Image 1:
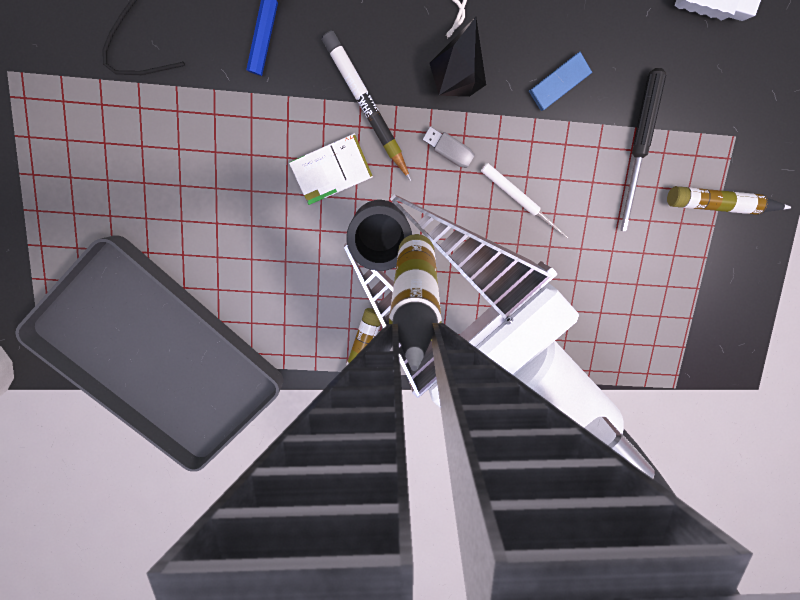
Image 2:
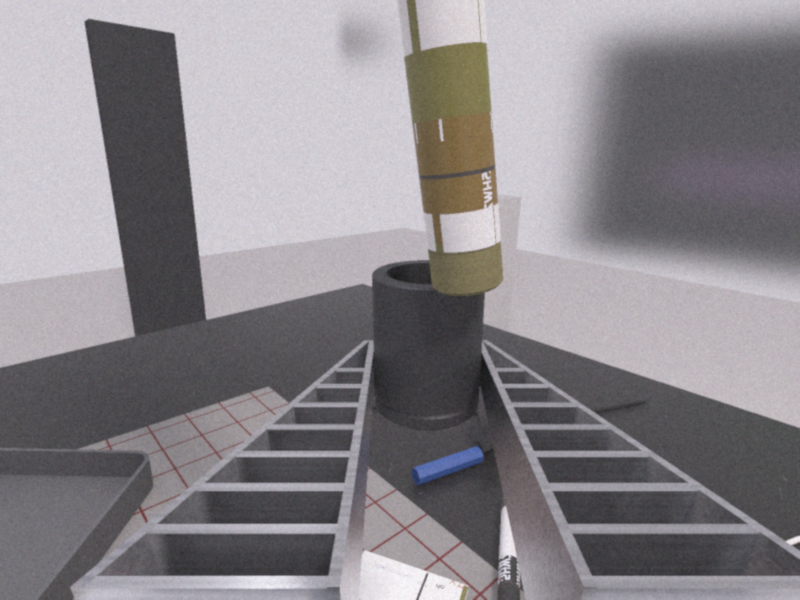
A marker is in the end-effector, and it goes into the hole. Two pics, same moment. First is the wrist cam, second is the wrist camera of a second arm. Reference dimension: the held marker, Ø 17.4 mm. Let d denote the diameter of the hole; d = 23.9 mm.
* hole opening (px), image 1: (379, 238)
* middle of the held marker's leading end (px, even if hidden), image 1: (416, 251)
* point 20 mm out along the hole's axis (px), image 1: (379, 245)
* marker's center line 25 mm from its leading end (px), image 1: (416, 267)
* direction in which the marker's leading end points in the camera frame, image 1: [0.04, -0.39, 0.92]
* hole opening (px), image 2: (428, 272)
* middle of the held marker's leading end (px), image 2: (467, 284)
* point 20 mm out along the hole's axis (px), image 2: (430, 200)
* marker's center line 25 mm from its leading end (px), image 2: (457, 182)
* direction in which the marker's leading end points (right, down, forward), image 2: [0.14, 0.93, 0.34]
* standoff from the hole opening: 1 mm
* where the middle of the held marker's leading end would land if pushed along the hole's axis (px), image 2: (467, 289)
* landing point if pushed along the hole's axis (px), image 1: (416, 250)
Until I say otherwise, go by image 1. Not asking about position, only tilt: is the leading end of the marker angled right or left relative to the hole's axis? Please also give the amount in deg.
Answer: 4.2° right
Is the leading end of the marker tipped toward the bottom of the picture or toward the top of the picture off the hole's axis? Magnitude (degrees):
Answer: 7.2° up
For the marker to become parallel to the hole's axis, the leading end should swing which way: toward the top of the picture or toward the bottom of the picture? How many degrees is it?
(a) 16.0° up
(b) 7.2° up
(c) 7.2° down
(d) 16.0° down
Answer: c
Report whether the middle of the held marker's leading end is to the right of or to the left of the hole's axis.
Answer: right
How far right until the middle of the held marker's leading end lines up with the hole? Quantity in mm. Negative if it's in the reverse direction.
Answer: -18
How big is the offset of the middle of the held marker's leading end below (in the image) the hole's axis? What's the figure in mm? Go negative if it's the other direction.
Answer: +6
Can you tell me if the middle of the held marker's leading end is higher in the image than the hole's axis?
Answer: no
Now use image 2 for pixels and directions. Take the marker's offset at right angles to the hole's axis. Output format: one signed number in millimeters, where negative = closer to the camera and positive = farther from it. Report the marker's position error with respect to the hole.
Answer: -16
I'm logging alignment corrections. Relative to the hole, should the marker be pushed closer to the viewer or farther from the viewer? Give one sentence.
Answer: It should be pushed farther from the viewer.
